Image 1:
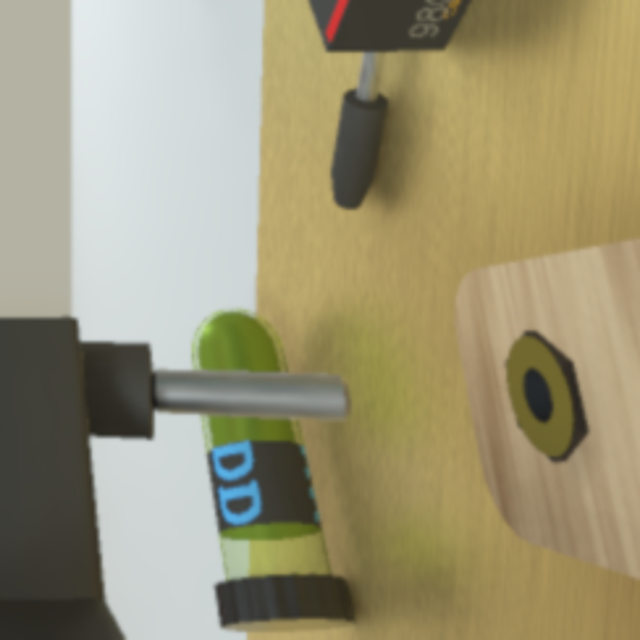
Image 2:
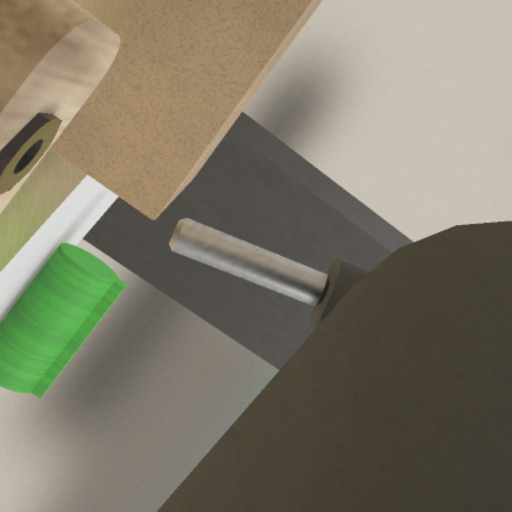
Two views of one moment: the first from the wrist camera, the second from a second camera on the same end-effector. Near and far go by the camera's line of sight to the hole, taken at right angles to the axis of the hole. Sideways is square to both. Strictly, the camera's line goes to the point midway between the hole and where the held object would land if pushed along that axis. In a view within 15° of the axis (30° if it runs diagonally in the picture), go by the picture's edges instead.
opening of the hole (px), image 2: (28, 156)
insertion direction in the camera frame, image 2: [-0.77, -0.58, -0.27]
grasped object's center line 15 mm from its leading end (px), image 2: (301, 282)
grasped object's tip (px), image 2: (174, 232)

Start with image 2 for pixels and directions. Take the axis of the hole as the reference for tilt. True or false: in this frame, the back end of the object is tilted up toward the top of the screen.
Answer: True

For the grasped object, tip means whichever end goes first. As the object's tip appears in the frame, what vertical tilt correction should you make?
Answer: Tip tilted up
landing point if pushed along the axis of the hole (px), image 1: (525, 395)
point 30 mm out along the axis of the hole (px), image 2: (265, 318)

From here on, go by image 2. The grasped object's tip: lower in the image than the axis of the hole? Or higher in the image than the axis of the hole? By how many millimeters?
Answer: 2.2 mm higher

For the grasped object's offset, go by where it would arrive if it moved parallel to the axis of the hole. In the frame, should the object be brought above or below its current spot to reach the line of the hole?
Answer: Below
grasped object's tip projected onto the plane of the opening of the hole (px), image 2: (40, 139)
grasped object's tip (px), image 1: (349, 398)
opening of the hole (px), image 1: (538, 395)
